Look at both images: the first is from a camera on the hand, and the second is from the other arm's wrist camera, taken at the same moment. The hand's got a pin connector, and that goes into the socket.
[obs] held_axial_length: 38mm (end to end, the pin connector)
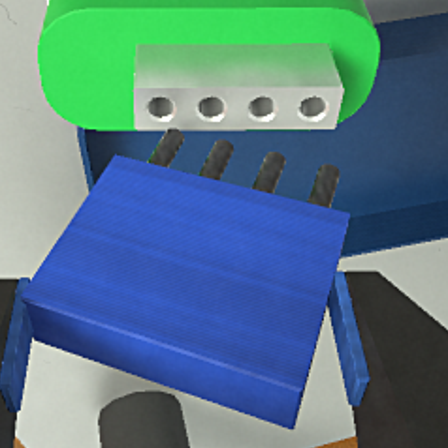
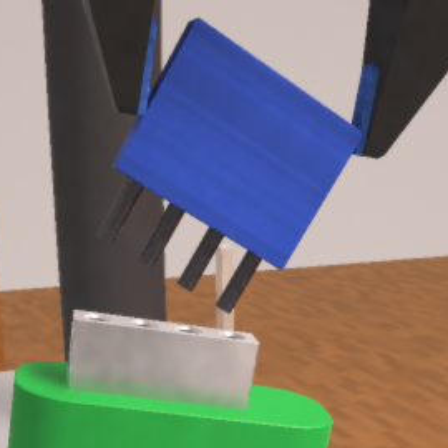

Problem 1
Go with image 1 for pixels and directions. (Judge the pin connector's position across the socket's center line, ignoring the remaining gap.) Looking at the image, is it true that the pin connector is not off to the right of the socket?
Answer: No
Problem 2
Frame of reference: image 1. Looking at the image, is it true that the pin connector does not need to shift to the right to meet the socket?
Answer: Yes
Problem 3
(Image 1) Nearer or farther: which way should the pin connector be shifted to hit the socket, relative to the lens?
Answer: Nearer
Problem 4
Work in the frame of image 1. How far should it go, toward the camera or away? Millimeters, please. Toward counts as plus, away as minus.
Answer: +2.0 mm
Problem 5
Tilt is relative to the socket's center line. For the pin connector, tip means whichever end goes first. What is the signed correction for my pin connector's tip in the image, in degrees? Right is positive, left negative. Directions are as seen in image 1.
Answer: -22°
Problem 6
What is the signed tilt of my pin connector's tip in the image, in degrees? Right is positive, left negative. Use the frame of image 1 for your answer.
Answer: 22°
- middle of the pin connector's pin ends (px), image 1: (249, 153)
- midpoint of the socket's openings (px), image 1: (237, 109)
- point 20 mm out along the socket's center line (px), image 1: (248, 200)
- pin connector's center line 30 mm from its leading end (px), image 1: (178, 309)
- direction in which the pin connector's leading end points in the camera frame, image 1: [0.36, -0.65, 0.67]
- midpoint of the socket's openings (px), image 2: (166, 326)
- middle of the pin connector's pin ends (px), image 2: (165, 276)
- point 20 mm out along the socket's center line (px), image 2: (183, 211)
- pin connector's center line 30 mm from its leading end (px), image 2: (253, 119)
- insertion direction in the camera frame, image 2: [-0.17, 0.93, 0.34]
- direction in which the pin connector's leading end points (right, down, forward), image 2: [-0.52, 0.83, 0.22]
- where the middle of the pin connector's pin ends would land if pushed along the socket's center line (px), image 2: (158, 323)
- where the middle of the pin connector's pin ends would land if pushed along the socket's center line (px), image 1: (244, 118)
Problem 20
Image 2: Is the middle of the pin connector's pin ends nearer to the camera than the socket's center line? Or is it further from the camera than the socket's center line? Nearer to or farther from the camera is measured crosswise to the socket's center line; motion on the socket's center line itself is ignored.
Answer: further
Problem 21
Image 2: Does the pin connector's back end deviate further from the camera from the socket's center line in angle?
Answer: yes
